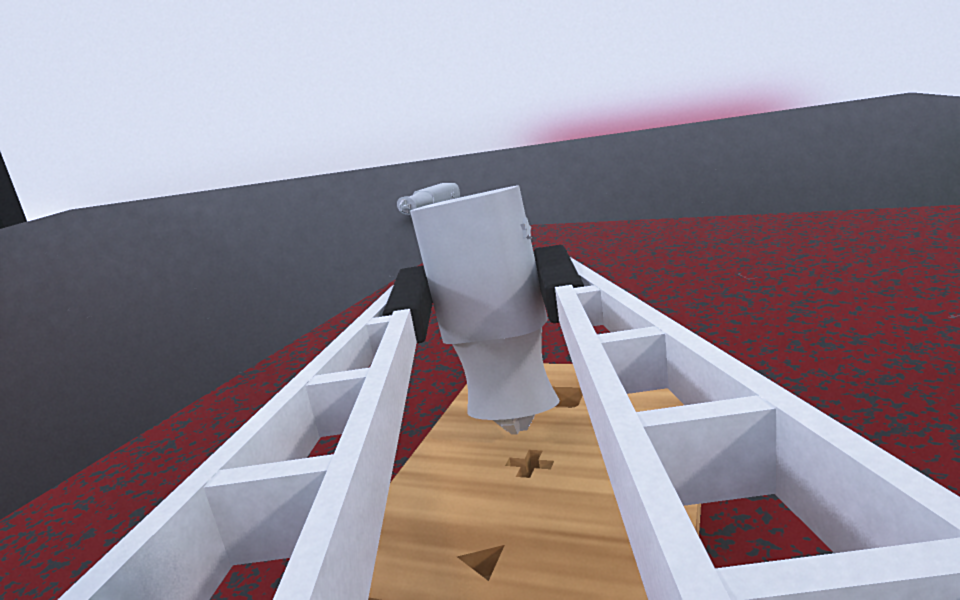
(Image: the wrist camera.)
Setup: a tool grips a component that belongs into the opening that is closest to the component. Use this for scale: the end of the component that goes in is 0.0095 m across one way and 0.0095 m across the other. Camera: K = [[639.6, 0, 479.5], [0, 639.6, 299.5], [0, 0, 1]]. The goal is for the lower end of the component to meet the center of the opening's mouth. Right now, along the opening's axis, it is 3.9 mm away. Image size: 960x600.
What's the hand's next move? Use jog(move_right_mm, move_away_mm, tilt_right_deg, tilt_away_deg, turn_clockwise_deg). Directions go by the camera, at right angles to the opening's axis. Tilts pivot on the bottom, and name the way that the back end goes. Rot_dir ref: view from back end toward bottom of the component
jog(1.4, -7.2, 4, -7, 0)
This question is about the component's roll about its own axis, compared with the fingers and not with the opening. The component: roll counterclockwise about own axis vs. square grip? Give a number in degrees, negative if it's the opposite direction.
-20
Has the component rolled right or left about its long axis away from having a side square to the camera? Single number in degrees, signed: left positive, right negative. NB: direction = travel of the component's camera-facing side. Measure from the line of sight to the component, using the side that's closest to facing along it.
23
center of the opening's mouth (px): (529, 463)
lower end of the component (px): (517, 429)
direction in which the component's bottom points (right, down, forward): [0.22, 0.95, 0.20]
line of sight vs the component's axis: 67°
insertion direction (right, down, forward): [0.15, 0.94, 0.32]
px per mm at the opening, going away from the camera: 2.8
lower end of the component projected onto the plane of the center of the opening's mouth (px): (520, 445)
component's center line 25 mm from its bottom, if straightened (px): (501, 321)
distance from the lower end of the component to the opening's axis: 7.3 mm
